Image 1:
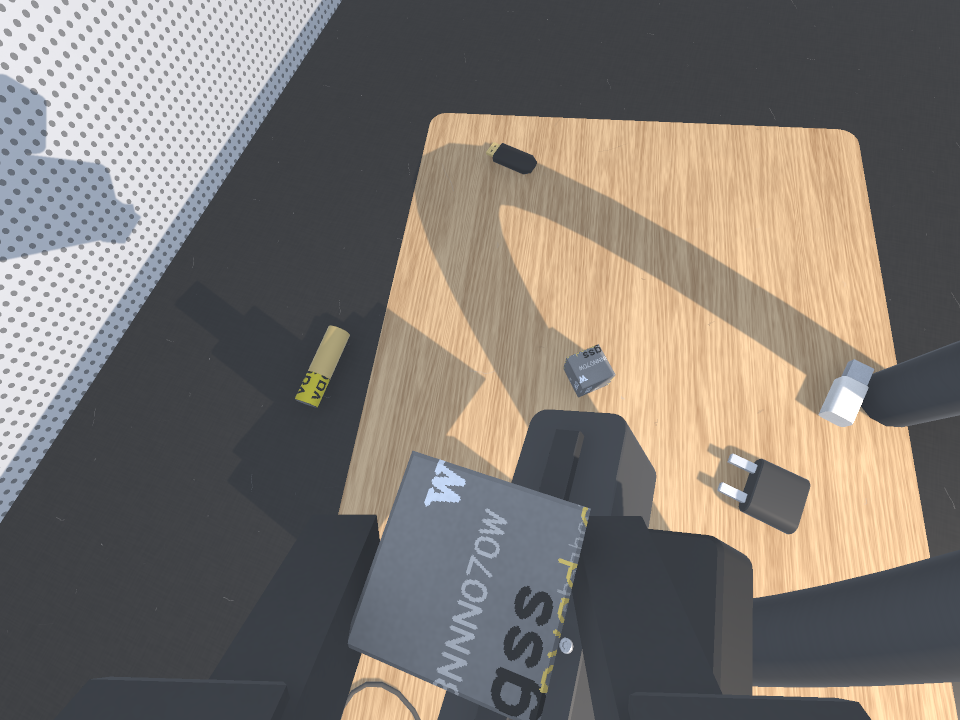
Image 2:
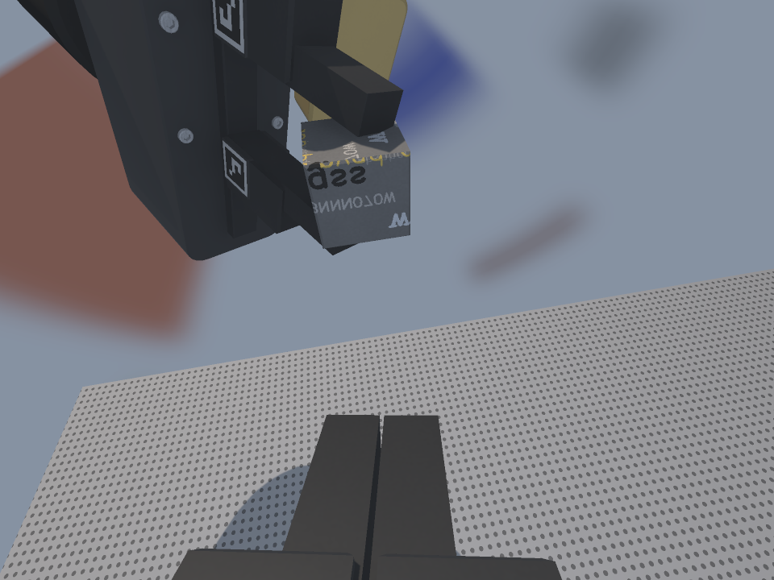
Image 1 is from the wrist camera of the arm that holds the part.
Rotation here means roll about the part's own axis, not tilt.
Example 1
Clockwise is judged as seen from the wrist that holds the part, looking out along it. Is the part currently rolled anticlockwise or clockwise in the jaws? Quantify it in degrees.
18 degrees clockwise

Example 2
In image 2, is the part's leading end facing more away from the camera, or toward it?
Toward

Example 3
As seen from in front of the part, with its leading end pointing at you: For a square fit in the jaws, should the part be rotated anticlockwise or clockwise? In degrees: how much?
18 degrees clockwise

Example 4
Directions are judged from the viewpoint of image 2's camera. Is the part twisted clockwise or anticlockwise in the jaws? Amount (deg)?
18 degrees anticlockwise
